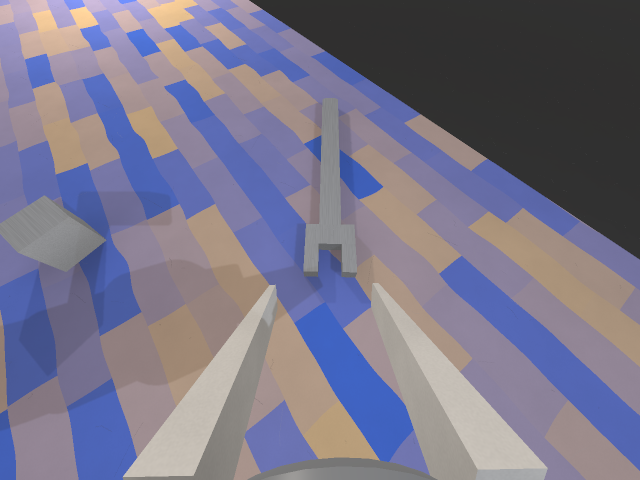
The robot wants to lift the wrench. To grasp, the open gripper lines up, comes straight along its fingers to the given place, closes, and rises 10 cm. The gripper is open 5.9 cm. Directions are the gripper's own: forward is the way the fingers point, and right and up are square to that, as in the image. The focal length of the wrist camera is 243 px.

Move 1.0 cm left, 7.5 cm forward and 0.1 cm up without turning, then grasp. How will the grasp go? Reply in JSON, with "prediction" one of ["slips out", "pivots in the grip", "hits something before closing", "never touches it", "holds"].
{"prediction": "hits something before closing"}

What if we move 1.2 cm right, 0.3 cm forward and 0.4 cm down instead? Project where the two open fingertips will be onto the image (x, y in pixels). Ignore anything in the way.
[296, 298] and [389, 297]

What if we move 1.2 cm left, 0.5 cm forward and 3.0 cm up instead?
[254, 247] and [351, 245]

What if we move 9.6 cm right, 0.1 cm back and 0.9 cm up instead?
[434, 280] and [530, 279]

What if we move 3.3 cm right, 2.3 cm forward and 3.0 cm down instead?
[328, 315] and [406, 314]

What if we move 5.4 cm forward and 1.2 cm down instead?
[288, 277] and [357, 276]

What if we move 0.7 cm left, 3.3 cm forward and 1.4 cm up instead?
[273, 257] and [353, 256]

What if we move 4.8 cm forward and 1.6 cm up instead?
[285, 248] and [359, 247]
